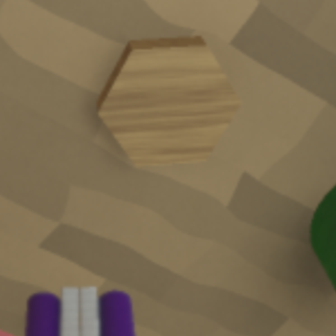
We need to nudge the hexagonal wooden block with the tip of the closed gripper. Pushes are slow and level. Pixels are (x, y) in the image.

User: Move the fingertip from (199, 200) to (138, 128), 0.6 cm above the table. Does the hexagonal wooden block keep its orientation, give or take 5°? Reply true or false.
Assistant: false
